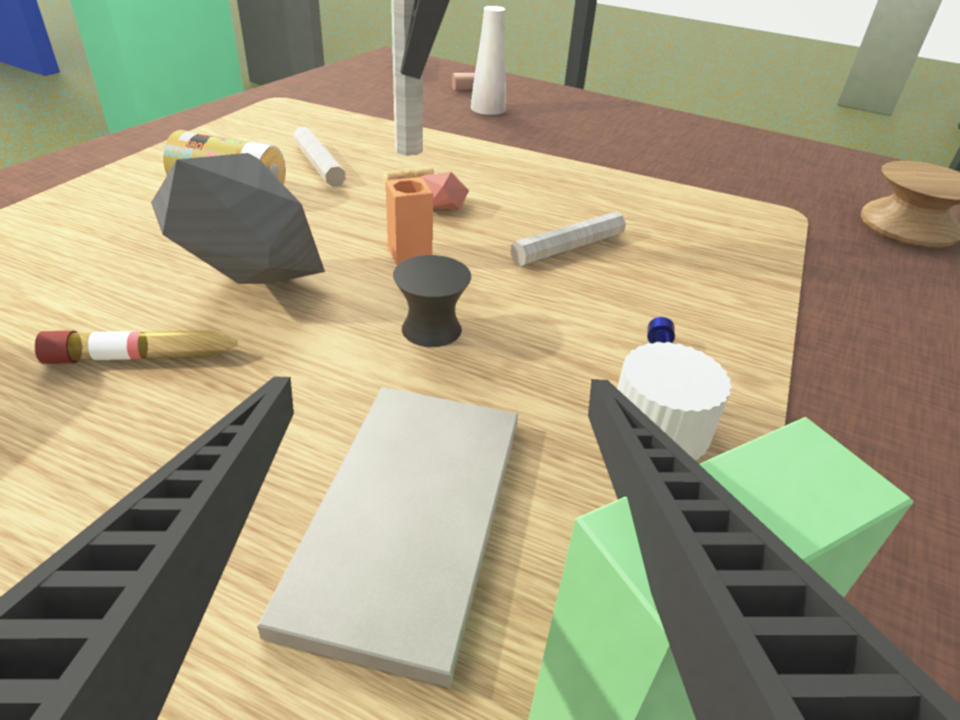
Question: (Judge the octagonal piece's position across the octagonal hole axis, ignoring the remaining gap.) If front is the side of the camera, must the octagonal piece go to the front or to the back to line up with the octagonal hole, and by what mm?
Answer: To the front, 5 mm.
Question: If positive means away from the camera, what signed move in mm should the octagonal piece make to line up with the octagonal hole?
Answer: -5 mm
